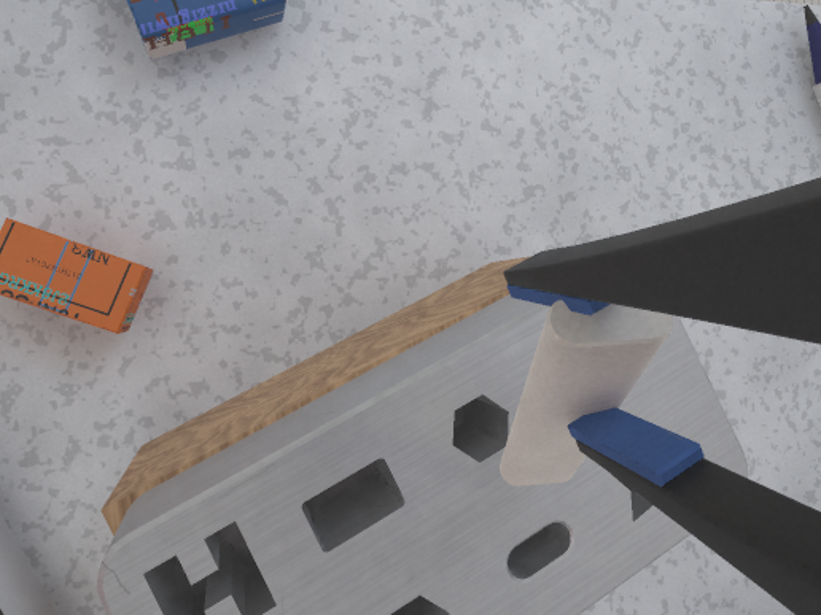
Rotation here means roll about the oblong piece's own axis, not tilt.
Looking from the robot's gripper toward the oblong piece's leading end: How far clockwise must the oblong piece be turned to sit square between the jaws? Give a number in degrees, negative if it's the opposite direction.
-26
